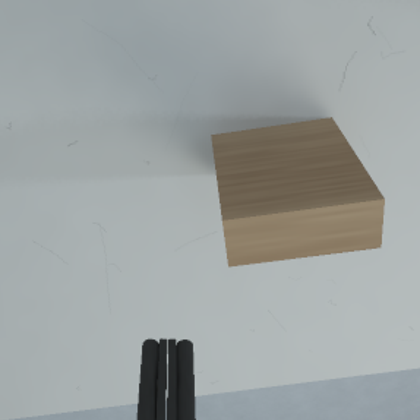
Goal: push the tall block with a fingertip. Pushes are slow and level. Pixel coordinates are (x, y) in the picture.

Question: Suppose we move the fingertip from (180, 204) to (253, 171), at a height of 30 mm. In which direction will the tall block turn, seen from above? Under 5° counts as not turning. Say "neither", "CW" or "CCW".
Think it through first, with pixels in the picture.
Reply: In the picture, it goes mostly right.
The center of mass is at (285, 184). Projected to the push's height, it's at (282, 174).
The push's line passes above the center of mass.
Pushing right, above the center of mass, turns it clockwise.
Answer: CW
